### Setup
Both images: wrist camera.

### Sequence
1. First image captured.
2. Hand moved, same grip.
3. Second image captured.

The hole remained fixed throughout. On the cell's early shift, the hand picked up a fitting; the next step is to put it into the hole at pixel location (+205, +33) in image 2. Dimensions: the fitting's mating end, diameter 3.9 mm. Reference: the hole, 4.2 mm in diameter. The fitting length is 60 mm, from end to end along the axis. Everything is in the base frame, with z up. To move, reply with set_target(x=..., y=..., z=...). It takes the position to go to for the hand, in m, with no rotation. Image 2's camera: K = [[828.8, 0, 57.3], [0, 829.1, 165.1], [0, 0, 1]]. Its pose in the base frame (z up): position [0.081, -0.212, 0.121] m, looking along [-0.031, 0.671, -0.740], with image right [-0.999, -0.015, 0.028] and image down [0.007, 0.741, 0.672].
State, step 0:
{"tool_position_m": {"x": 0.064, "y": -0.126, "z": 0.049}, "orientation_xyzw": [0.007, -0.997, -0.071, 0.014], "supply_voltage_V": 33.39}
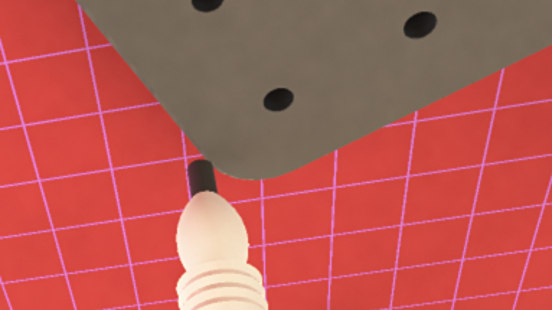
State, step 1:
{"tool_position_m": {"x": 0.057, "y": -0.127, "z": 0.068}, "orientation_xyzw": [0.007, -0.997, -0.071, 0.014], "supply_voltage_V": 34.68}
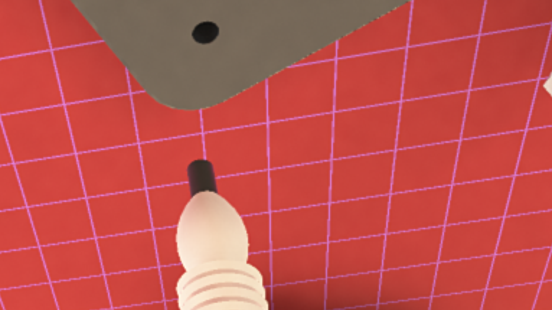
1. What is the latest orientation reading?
[0.007, -0.997, -0.071, 0.014]
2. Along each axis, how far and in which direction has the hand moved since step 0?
{"x": -0.007, "y": -0.001, "z": 0.019}
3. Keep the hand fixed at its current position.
set_target(x=0.057, y=-0.127, z=0.068)
